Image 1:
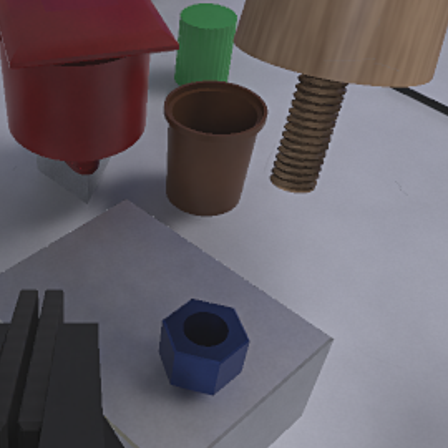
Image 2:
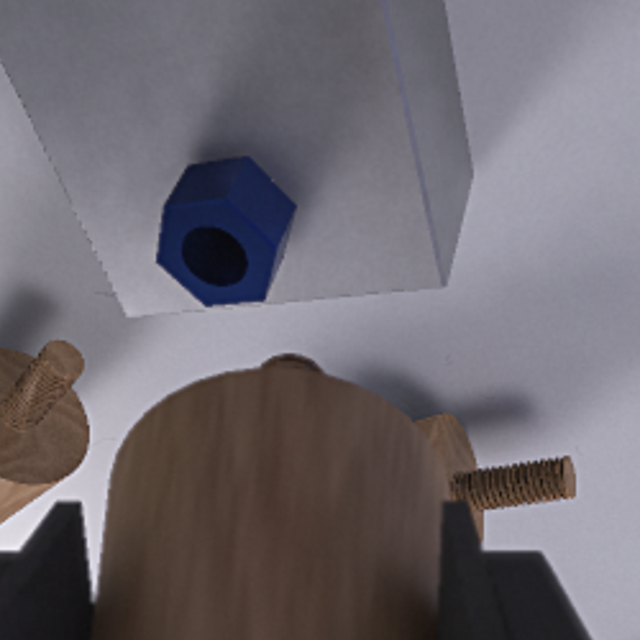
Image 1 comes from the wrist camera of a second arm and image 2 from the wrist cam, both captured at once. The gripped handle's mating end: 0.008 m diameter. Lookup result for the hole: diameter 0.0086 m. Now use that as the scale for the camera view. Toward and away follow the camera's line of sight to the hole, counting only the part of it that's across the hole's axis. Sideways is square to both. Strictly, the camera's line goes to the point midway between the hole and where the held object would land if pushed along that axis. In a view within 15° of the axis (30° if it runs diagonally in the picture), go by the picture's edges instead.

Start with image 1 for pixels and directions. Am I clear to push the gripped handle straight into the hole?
No. Swing the gripped handle's tail end 2° left and 14° towards the camera, pivoting on its leading end. Move the gripped handle 9.0 mm left and 14.0 mm towards the camera. Then slide it straight in.

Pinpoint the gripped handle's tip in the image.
(291, 184)

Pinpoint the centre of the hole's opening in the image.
(205, 328)

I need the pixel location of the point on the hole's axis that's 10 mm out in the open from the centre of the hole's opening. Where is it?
(212, 292)

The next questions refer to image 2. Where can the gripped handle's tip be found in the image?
(291, 384)

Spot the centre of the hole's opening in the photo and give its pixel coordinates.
(214, 257)

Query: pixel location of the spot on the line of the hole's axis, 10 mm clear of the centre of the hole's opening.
(190, 305)

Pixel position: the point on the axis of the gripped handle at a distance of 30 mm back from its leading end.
(274, 585)

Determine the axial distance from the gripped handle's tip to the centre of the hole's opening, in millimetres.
25.4 mm

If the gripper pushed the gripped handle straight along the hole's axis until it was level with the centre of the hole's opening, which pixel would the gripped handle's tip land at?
(342, 247)

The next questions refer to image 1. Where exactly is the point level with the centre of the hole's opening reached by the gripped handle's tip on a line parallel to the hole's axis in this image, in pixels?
(263, 287)

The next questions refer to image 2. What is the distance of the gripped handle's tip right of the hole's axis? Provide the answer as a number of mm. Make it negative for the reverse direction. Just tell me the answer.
13.5

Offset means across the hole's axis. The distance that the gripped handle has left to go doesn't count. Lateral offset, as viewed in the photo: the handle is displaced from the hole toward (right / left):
Right

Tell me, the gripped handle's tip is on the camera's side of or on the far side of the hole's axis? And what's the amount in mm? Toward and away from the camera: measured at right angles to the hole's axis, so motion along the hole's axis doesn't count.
Camera's side, 9.8 mm
